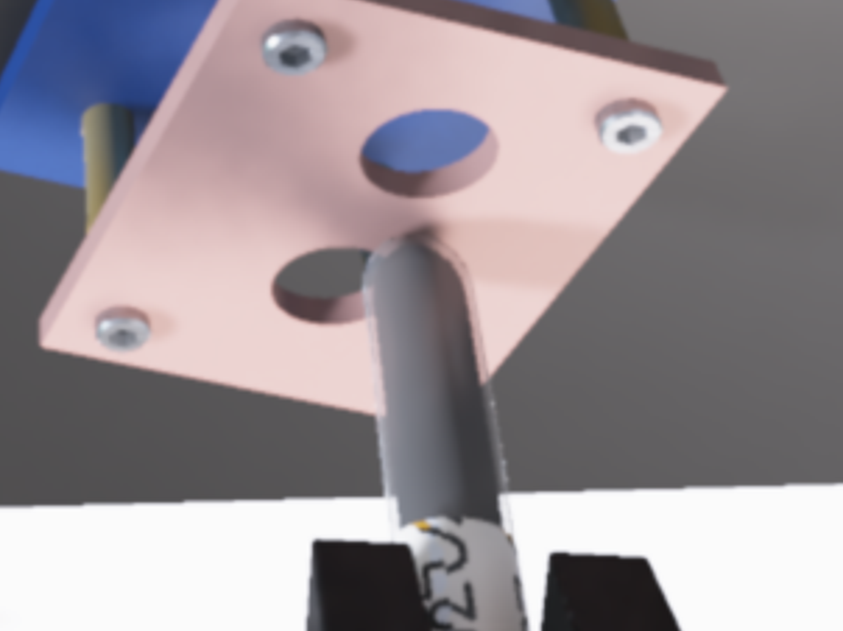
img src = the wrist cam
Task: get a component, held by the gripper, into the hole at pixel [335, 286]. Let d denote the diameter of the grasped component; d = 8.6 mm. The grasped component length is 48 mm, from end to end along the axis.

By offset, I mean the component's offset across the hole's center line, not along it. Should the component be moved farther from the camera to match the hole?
Yes
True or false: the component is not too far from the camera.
True
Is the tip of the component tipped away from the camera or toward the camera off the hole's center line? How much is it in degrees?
Toward, 2.4°
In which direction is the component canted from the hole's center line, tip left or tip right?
Right
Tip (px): (412, 242)
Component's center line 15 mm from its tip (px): (437, 424)
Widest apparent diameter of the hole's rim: 130 px
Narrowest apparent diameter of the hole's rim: 78 px
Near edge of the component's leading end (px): (409, 228)
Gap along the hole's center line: 0.2 mm
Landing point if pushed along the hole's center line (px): (411, 240)
